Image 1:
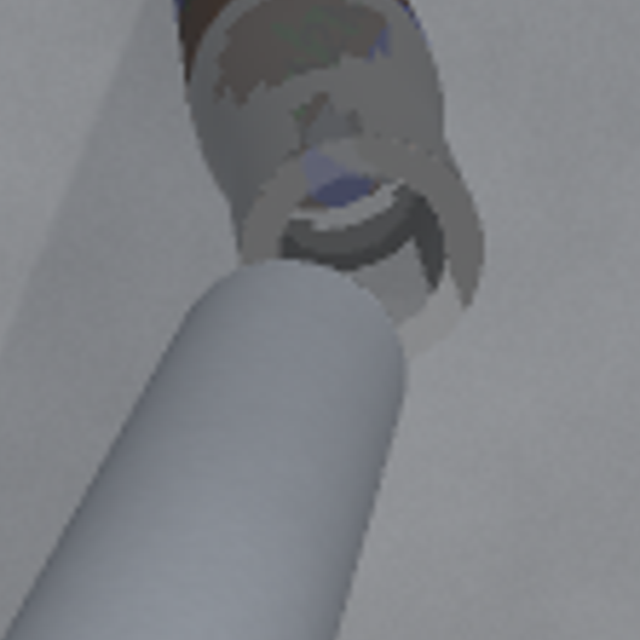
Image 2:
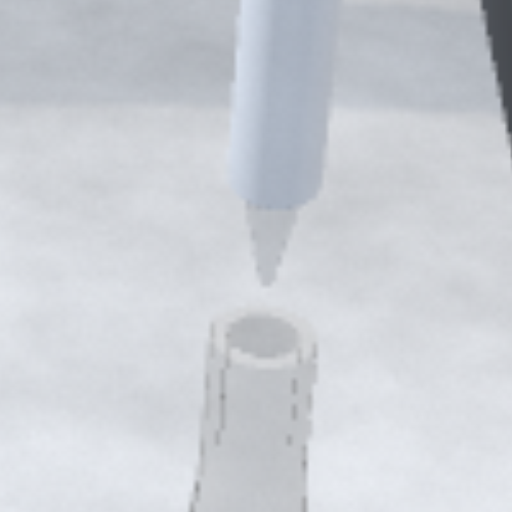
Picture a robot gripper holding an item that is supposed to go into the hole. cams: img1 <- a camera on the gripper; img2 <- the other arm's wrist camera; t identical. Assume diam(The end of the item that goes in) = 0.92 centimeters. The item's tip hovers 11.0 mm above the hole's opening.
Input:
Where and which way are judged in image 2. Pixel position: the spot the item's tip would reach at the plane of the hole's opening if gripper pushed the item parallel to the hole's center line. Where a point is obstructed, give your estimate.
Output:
[259, 349]
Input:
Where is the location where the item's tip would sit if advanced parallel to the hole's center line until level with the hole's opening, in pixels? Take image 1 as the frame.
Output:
[312, 237]
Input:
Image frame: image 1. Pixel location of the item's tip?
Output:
[325, 286]
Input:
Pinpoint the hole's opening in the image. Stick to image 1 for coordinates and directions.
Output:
[362, 255]
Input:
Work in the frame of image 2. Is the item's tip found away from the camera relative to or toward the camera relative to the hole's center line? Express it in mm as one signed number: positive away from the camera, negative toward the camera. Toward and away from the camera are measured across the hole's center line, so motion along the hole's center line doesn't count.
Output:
-3.6
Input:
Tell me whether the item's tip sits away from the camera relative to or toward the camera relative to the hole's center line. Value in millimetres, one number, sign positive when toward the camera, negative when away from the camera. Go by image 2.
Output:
3.6
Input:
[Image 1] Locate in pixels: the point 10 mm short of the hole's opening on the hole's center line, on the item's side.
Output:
[376, 300]
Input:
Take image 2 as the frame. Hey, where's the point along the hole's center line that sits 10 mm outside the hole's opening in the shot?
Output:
[268, 276]
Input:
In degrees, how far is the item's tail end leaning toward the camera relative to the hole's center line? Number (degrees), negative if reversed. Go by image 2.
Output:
11
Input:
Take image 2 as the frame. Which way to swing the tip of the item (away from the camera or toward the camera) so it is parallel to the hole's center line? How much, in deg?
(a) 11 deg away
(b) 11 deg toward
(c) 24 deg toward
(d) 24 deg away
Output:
b
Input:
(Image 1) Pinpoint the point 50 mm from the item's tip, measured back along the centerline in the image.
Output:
[213, 554]
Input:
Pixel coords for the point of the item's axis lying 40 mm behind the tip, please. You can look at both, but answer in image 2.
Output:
[285, 59]
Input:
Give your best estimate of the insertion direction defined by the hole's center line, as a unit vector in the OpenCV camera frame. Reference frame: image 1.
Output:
[-0.01, -0.36, 0.93]
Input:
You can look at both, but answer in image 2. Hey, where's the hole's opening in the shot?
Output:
[263, 335]
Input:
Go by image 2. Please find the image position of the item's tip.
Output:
[265, 283]
